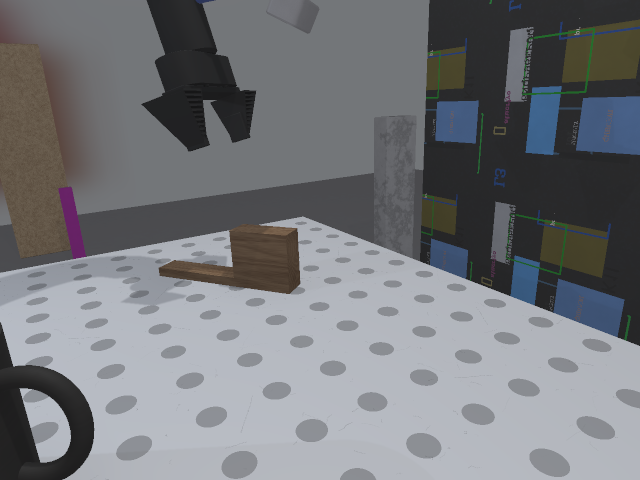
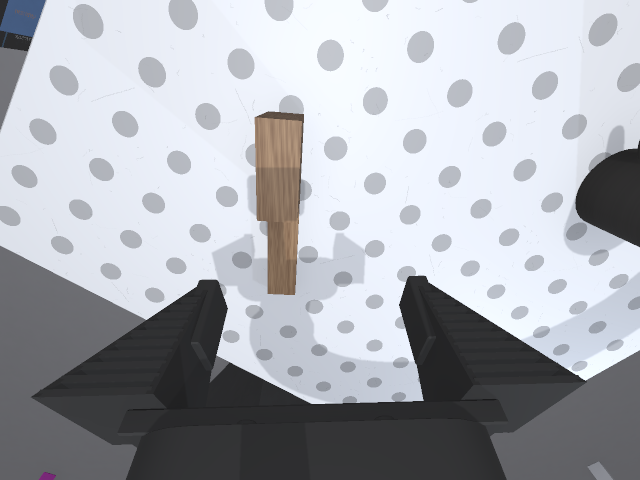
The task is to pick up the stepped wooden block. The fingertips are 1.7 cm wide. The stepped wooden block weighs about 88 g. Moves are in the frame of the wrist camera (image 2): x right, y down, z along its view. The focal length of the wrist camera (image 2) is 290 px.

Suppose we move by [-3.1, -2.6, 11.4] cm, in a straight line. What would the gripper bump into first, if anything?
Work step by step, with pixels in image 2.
Path of the gripper's tip: [313, 292] to [278, 233]
Height above the table: 15.4 cm to 3.9 cm
Nothing is in the way.
Answer: Nothing
